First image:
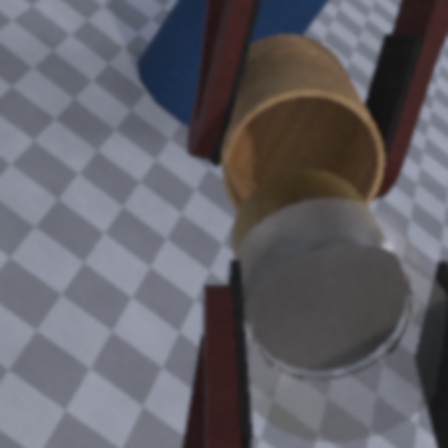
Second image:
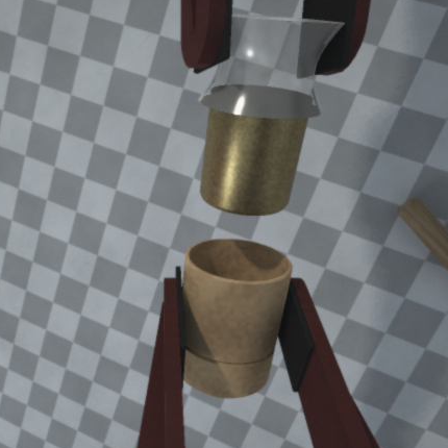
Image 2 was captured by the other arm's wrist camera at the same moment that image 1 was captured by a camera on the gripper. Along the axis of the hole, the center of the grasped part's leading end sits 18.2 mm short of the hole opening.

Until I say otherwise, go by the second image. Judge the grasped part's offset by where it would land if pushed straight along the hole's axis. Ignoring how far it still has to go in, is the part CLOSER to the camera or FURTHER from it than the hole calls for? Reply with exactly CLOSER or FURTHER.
FURTHER
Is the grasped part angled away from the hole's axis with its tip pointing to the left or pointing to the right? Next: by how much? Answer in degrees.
1° left
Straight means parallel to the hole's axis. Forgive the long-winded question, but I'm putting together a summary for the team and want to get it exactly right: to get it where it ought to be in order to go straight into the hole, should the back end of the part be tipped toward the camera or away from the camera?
Away
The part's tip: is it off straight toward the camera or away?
Away, by 5°.
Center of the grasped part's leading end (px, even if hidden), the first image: (300,234)
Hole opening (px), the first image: (303,168)
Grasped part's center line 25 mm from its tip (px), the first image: (318,283)
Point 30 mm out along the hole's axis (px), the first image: (321,228)
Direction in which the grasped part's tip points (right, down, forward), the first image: [0.00, -0.44, 0.90]
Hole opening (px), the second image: (238,258)
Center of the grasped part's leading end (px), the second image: (243,198)
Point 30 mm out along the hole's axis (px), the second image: (252,167)
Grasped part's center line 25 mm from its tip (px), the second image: (256,118)
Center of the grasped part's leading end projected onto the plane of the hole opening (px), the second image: (235,249)
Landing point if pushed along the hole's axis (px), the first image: (291,198)
